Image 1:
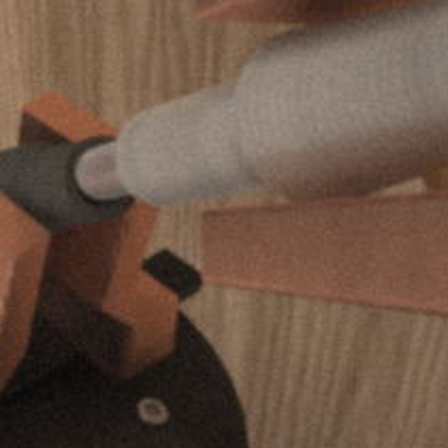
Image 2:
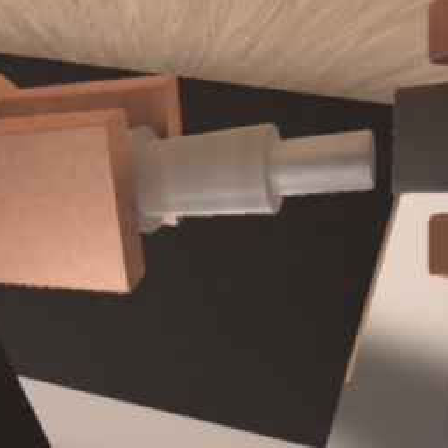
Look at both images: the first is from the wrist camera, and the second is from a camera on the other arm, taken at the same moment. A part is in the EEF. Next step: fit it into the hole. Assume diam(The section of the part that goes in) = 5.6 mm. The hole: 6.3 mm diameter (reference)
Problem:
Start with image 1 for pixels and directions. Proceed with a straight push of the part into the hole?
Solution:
Not yet. Tilt the part's rear end 3 degrees toward the bottom of the picture and 3 degrees to the far side, pivoting on its tip. Move the part 0.0005 m toward the bottom of the picture and 0.0017 m to the far side. Then guide it straight in.
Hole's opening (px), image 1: [103, 178]
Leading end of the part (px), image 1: [99, 173]
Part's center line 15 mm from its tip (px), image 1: [220, 141]
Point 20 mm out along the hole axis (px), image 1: [292, 142]
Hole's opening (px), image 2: [393, 141]
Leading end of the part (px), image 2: [372, 159]
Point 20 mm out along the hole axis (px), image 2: [177, 154]
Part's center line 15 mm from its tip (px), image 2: [213, 173]
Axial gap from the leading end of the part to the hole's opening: 0.0015 m
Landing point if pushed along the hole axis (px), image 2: [392, 158]
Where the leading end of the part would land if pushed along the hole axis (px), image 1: [88, 175]
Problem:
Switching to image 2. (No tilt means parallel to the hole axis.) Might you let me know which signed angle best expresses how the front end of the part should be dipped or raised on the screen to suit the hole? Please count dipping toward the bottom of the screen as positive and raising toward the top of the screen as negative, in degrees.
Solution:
+3°
